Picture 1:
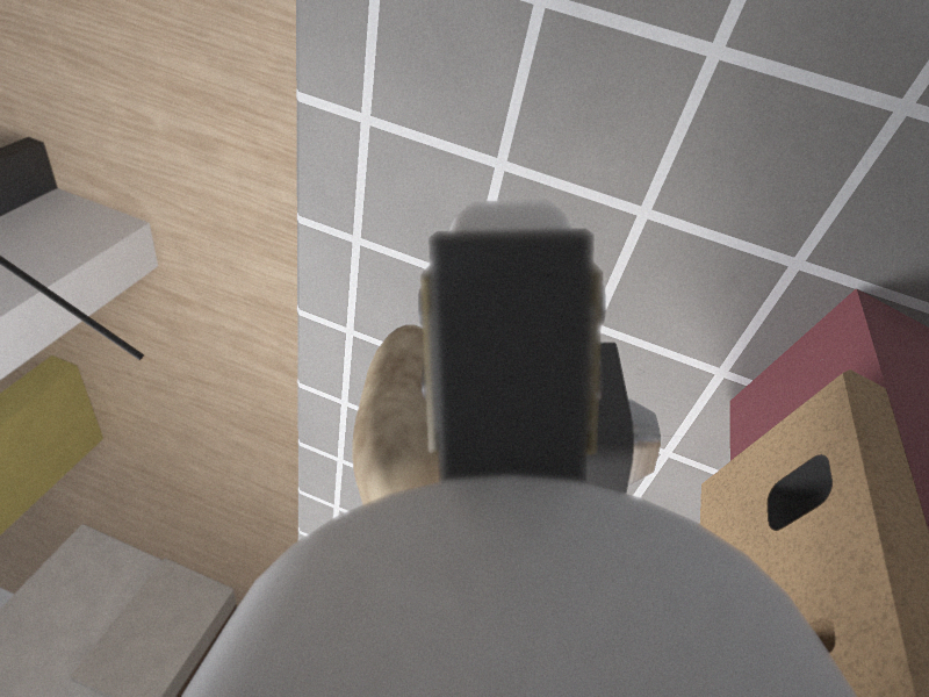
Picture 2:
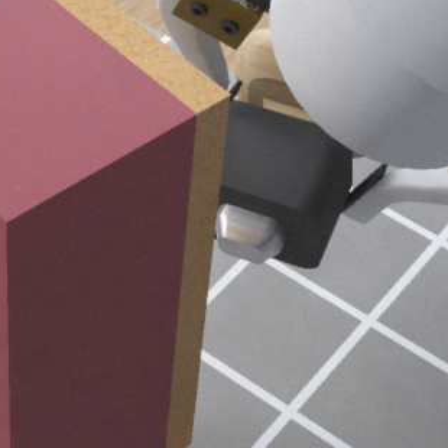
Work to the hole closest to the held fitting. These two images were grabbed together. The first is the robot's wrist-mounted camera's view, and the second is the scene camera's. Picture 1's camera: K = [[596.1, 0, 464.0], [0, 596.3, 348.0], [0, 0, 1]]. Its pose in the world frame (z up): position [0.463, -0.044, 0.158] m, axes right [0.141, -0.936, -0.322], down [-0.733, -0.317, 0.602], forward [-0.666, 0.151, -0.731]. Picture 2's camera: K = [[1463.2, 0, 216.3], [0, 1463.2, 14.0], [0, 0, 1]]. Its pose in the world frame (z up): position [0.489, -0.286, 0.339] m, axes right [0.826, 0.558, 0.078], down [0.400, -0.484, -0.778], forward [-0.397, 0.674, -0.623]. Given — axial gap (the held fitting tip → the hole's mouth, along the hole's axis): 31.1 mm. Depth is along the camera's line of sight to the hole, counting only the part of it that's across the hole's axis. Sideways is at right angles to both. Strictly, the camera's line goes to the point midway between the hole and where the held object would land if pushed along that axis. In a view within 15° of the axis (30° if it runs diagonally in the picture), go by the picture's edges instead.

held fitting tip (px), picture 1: (653, 442)
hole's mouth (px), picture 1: (797, 492)
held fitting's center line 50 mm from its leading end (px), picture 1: (409, 441)
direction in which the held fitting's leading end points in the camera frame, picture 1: [1.00, -0.01, -0.08]
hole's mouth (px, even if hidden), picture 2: (152, 332)
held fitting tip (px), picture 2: (240, 250)
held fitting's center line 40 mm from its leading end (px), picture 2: (297, 123)
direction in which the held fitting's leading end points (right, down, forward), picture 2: [-0.38, 0.74, -0.55]
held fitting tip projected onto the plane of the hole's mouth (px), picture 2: (144, 313)
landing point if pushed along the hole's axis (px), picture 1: (787, 515)

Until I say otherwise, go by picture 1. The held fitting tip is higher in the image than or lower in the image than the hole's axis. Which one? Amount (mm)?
lower, 5.0 mm

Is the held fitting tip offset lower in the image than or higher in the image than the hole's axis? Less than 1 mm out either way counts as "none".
lower

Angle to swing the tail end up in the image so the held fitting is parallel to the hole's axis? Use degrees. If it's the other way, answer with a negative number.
29

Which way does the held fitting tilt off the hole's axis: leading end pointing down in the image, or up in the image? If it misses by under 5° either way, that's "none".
up

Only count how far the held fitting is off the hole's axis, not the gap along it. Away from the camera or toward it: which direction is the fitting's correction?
Away from the camera.

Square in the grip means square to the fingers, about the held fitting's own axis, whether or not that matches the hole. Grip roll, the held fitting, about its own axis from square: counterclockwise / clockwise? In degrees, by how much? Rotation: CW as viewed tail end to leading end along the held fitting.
clockwise, 25°

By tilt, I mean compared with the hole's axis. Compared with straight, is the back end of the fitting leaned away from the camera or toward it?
Away from the camera

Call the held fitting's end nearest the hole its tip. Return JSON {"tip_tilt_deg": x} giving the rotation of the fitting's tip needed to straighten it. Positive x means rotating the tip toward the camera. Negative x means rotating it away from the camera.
{"tip_tilt_deg": -4}
